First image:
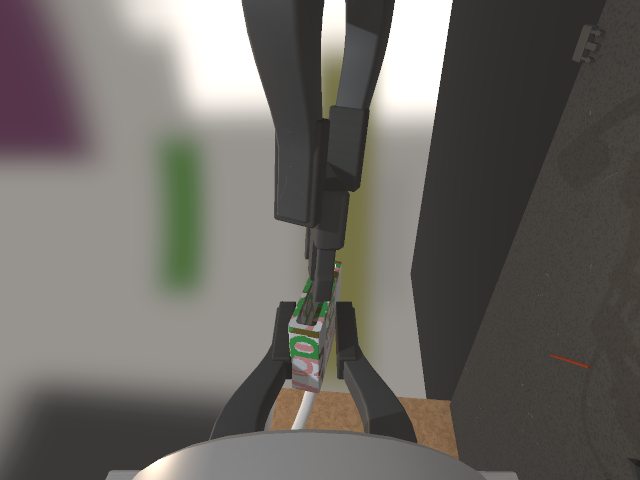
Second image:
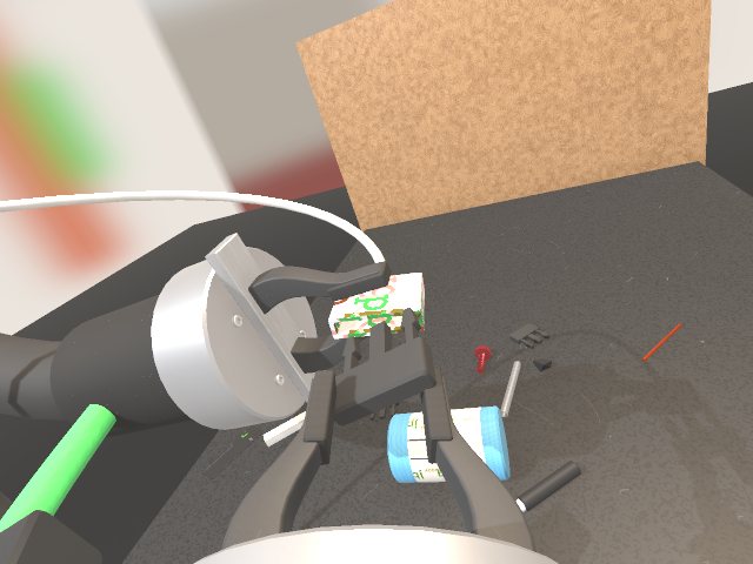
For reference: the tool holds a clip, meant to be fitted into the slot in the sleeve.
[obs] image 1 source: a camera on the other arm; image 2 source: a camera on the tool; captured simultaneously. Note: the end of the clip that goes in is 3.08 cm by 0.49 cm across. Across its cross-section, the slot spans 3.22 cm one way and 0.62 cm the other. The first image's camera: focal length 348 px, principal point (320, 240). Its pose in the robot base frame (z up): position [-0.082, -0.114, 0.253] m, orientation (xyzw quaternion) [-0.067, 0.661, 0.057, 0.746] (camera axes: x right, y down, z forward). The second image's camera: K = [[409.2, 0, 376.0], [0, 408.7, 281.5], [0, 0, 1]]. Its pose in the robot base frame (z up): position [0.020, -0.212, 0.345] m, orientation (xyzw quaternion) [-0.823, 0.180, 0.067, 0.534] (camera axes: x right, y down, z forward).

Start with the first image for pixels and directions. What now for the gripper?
Tilt the clip's rear end 4 deg to the left and 5 deg nearer to the camera, pivoting on its leading end. Turn it 22 deg clockwise, as seen from its rear end. Shift the clip 0.6 mm to the right and 2.8 mm nearer to the camera. Then push it straight in.
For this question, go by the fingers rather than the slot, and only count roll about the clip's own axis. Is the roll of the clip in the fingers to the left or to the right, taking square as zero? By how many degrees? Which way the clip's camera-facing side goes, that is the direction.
right, 32 deg
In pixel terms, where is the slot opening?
(318, 290)
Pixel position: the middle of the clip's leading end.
(316, 276)
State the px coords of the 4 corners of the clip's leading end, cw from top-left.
(304, 255), (317, 255), (331, 301), (314, 301)
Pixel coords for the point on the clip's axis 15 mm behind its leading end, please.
(319, 235)
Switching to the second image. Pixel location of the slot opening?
(375, 325)
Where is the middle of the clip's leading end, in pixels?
(380, 327)
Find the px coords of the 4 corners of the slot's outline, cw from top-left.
(332, 322), (416, 314), (419, 327), (336, 335)
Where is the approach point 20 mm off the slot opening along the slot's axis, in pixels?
(368, 361)
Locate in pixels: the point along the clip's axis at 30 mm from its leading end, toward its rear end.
(381, 389)
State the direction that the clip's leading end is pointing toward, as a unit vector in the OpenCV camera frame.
[0.01, -0.54, 0.84]
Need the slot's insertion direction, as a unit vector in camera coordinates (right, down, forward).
[0.11, -0.51, 0.85]
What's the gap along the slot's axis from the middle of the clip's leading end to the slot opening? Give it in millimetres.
3.6 mm
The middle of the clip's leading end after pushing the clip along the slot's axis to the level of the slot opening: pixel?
(381, 321)
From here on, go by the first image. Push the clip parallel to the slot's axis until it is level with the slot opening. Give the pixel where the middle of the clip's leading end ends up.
(316, 284)
